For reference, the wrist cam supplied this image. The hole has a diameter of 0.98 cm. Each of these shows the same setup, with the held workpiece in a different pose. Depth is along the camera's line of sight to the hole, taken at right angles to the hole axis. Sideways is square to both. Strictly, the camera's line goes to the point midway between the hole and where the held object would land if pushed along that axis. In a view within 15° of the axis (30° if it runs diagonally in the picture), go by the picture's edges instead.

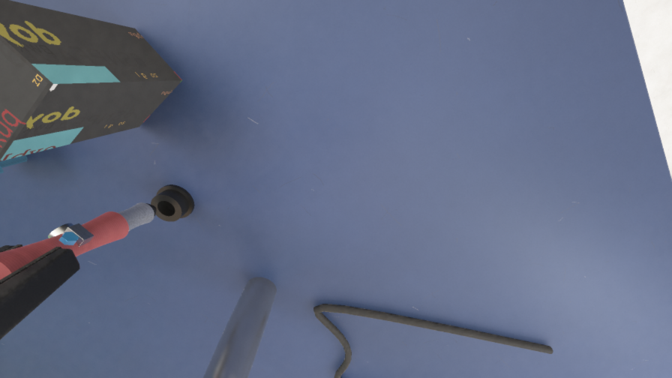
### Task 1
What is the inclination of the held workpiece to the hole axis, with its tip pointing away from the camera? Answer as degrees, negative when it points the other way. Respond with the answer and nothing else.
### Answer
6
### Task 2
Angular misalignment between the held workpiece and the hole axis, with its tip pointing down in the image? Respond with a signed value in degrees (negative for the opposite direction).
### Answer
9
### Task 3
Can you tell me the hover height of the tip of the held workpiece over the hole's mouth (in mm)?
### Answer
3.5

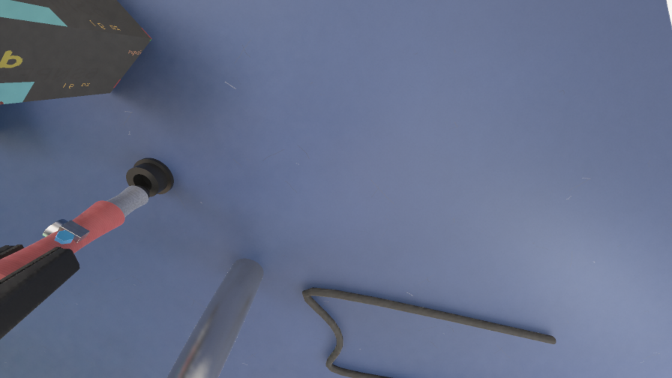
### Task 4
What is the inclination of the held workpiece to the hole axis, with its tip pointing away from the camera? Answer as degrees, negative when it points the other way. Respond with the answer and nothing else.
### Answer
2
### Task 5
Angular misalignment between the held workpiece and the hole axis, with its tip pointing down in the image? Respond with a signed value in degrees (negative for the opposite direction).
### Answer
-2
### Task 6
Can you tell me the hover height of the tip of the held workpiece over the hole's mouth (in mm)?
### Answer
1.1

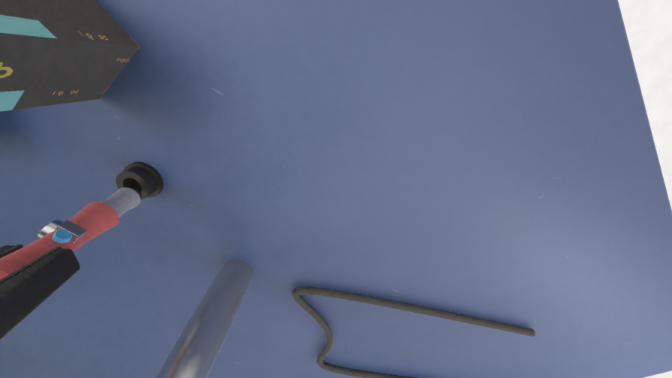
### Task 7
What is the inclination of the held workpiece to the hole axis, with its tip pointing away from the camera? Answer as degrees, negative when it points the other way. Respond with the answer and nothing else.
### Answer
6
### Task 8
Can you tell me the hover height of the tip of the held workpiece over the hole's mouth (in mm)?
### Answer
2.7

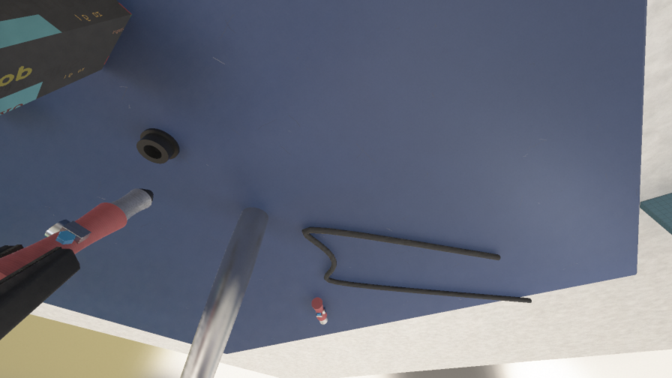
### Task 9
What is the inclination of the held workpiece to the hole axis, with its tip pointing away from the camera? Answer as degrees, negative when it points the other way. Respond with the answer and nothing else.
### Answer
12
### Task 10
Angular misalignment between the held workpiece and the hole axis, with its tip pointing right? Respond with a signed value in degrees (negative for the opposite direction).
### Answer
15
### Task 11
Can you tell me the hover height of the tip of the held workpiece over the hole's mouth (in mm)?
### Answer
25.7

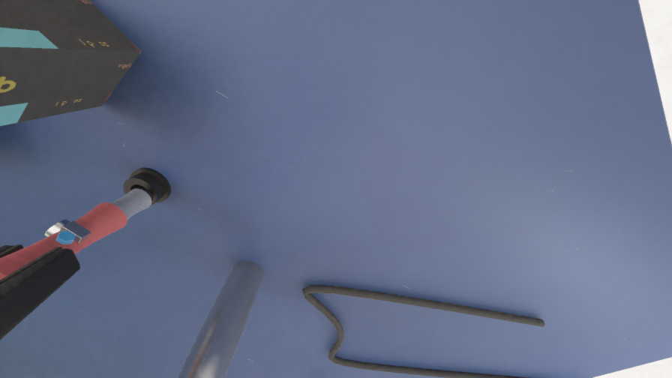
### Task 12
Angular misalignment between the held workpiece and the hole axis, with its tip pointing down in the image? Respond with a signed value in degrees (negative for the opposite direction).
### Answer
3
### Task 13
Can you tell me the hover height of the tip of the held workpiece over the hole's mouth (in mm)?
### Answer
0.6

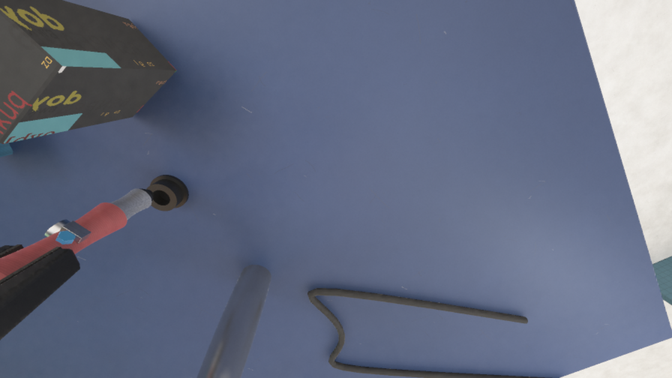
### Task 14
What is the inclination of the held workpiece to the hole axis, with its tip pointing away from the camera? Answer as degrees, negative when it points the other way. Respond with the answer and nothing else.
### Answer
-3
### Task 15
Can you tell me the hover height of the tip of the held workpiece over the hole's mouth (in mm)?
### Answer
6.9

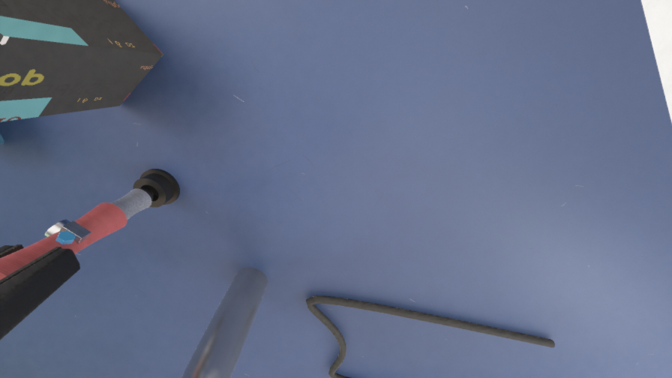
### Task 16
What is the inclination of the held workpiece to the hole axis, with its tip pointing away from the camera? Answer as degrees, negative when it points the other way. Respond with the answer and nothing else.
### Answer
0
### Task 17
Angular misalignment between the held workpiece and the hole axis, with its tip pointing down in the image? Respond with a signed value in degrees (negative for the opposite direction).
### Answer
0
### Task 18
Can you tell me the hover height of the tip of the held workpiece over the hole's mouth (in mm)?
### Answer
0.1

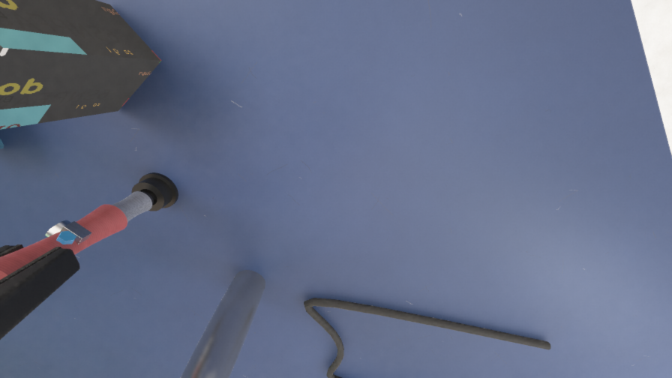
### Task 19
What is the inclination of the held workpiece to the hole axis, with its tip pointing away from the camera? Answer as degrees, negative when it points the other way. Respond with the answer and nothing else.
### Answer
1
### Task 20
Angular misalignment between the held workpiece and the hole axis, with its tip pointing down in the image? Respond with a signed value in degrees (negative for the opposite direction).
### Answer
2
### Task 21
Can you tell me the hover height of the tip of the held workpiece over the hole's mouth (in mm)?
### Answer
0.2
